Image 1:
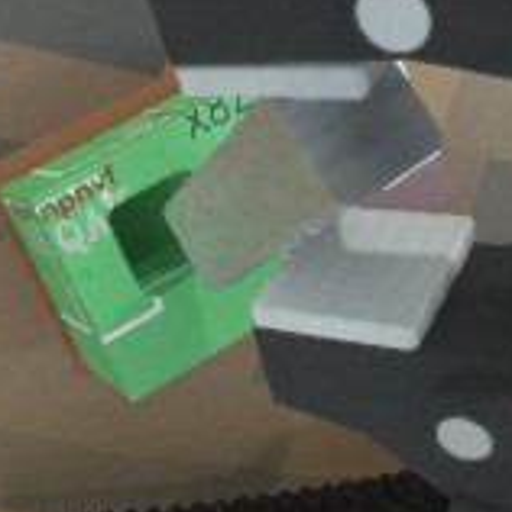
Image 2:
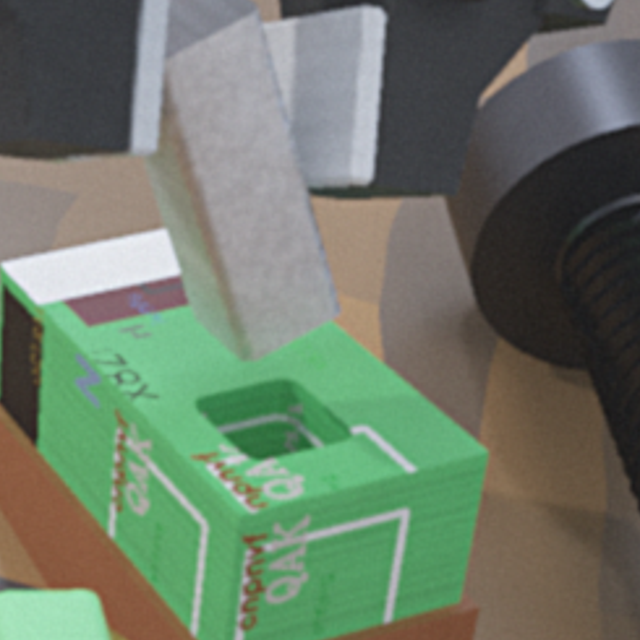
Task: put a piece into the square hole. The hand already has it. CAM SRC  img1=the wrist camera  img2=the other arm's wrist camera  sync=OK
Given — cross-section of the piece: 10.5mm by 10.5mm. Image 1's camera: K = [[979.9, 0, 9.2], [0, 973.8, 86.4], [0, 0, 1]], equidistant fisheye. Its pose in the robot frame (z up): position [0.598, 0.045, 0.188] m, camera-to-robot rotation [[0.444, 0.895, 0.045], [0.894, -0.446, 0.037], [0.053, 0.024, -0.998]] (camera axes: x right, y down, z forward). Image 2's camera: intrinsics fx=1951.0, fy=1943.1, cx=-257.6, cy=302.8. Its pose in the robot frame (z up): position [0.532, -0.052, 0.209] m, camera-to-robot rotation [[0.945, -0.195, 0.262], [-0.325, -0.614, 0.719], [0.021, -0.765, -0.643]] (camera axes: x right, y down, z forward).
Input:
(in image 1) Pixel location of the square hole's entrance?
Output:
(168,233)

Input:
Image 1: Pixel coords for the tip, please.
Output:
(227,227)

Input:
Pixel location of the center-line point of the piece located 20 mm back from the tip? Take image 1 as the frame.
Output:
(297,169)

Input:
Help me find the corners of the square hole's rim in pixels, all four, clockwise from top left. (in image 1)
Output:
(102,212), (190,163), (232,252), (146,303)

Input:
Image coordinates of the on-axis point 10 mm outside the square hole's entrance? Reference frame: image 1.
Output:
(204,241)

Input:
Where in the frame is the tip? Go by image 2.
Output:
(266,313)

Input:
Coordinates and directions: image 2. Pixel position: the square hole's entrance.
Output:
(272,418)

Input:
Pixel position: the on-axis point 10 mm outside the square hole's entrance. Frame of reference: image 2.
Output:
(283,328)

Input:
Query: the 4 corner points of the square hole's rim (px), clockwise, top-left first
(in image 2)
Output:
(187,399), (291,375), (360,437), (251,464)

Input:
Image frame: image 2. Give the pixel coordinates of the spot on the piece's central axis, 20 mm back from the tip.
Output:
(214,140)

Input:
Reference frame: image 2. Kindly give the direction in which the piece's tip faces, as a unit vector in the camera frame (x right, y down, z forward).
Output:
[0.37, 0.76, 0.53]

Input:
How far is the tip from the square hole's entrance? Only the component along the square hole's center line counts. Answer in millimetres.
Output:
10.1 mm

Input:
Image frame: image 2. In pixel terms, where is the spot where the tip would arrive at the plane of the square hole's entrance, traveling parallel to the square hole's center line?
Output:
(255,402)

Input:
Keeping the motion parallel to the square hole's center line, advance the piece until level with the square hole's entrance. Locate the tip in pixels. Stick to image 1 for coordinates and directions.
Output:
(190,220)

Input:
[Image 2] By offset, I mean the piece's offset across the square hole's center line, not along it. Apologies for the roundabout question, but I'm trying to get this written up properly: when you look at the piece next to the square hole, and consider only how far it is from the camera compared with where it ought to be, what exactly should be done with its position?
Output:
Move it closer to the camera

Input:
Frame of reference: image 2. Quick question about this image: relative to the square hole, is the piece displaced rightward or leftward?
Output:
It's displaced leftward.

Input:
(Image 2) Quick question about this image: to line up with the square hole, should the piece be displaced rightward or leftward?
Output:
It should be displaced rightward.

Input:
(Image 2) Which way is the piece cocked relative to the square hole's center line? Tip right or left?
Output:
Right

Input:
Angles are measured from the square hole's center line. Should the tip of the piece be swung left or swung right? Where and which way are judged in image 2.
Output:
It should be swung left.

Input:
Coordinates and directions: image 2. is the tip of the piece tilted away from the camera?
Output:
yes

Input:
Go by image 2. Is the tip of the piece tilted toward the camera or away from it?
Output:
away

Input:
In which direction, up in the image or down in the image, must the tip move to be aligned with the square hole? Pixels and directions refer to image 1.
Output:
Down

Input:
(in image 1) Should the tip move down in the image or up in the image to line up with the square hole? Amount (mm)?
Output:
1.9 mm down

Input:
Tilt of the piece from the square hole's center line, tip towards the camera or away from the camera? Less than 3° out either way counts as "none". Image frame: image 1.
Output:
Away

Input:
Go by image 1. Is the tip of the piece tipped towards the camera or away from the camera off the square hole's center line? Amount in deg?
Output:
11° away
